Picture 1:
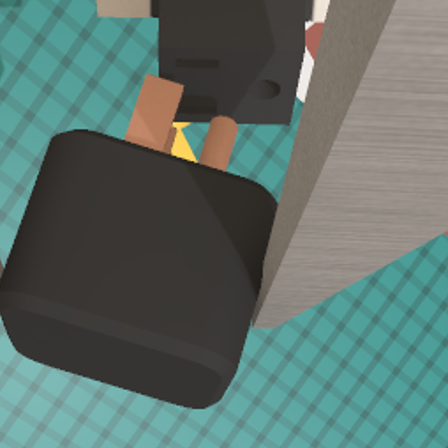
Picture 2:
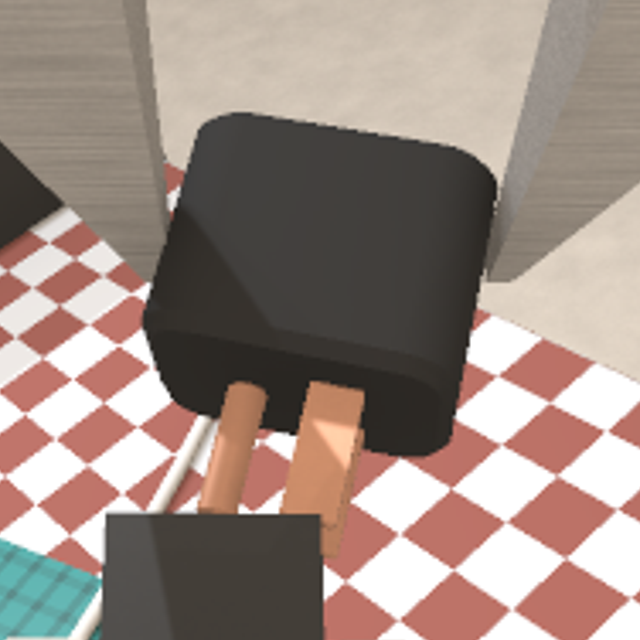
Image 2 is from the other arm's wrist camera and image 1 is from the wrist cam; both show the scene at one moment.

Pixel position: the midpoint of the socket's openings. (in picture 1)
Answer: (228, 88)
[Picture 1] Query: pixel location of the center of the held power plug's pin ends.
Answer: (192, 112)
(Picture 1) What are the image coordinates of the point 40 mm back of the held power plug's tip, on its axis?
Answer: (122, 329)
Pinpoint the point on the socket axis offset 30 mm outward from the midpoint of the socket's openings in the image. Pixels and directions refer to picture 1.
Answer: (222, 259)
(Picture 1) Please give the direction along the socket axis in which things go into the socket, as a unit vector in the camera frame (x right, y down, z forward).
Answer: [0.04, -0.97, 0.23]
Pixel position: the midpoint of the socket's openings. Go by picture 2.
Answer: (213, 538)
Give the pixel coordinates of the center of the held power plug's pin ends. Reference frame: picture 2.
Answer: (264, 529)
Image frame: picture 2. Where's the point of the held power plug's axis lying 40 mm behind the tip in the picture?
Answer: (338, 225)
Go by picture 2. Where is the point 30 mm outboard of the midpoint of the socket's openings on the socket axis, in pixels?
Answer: (215, 292)
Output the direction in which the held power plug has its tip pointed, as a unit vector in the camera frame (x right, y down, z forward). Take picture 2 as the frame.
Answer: [-0.25, 0.88, -0.40]
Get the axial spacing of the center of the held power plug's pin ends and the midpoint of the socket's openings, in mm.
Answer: 2.1 mm
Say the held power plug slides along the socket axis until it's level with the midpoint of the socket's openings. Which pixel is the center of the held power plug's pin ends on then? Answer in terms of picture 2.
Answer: (264, 547)
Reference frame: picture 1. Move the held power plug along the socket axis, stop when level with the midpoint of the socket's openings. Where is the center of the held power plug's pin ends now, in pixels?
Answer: (192, 101)
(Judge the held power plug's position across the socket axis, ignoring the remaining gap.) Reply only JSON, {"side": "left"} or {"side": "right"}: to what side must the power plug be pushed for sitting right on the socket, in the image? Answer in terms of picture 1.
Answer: {"side": "right"}
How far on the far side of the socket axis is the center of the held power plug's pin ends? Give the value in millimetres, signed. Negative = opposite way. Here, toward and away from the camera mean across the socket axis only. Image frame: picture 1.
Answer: 3.7
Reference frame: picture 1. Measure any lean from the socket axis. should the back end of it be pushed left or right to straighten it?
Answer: right
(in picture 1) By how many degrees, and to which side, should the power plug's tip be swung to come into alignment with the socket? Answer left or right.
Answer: 14 degrees, left
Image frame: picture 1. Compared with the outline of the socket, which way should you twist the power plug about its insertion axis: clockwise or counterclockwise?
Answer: Twist it counterclockwise.
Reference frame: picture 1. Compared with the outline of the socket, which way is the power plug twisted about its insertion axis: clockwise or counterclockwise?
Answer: It's twisted clockwise.
